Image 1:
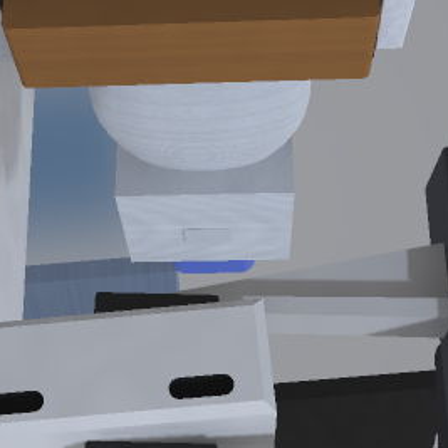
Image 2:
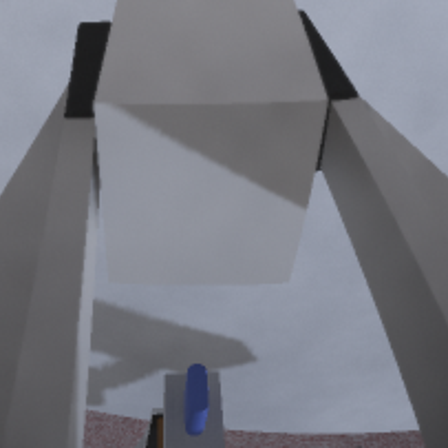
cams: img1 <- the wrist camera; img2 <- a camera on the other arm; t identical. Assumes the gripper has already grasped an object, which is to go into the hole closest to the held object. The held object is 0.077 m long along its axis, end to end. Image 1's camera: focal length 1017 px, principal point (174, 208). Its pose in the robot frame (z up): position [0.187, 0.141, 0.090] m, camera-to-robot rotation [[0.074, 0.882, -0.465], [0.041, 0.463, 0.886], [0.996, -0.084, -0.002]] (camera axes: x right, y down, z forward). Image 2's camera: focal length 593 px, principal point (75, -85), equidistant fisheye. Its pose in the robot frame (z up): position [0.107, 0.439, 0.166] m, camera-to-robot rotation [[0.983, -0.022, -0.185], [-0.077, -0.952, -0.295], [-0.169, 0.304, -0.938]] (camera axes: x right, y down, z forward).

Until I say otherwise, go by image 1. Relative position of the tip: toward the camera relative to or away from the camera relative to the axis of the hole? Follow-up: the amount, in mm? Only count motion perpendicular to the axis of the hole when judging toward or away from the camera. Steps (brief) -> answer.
Image 1: tip at (213, 261), hole at (201, 386)
Image 2: tip at (198, 387), hole at (239, 219)
Let g be the gap along the axis, d the offset away from image 1's camera, and s the offset to the right in image 1
s ≈ 5.0 mm
In image 1 it looks 20.9 mm out along the axis: 0.3 g + 0.95 d - 0.03 s = 20.9
In image 2 it looks 42.7 mm out along the axis: 0.67 g + 0.09 d + 0.74 s = 42.7
Solving: g = 57.7 mm, d = 3.9 mm
So: Away, 3.9 mm

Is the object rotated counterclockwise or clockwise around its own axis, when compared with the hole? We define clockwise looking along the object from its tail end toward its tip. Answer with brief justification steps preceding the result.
Across its tip, its midline runs from (174, 261) to (252, 260)
Matched to the hole, that would run from (174, 264) to (252, 257)
So it's rolled about 5° clockwise
So: Clockwise
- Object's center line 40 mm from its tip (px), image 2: (188, 442)
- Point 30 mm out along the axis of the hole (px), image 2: (225, 311)
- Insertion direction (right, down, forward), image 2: [-0.08, -0.94, -0.32]
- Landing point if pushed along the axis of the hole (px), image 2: (217, 241)
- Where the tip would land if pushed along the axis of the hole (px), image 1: (221, 368)

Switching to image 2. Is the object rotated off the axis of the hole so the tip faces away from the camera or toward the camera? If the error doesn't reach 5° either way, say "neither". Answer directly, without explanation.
neither

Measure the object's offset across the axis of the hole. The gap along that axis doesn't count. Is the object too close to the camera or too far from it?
Too close

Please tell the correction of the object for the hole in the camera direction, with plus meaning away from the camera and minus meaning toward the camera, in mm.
+5.3 mm

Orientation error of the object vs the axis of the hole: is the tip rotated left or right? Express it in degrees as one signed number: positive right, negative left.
0
